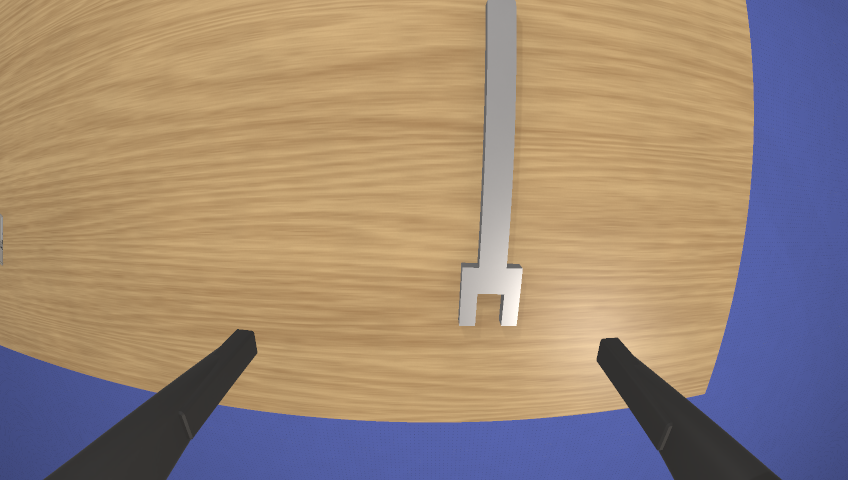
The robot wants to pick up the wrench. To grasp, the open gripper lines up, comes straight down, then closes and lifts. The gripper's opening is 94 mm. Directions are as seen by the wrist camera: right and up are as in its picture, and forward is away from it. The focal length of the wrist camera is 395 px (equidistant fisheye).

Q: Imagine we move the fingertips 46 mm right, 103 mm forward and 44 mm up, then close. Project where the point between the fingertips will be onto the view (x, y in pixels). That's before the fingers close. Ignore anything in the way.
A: [513, 212]

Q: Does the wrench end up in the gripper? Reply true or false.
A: true

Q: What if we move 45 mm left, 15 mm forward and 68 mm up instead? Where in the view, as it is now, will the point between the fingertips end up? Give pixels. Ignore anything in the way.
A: [283, 117]

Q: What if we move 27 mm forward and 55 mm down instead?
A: [426, 472]

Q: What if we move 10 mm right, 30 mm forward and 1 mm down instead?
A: [455, 331]

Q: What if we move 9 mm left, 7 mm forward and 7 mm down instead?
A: [393, 370]
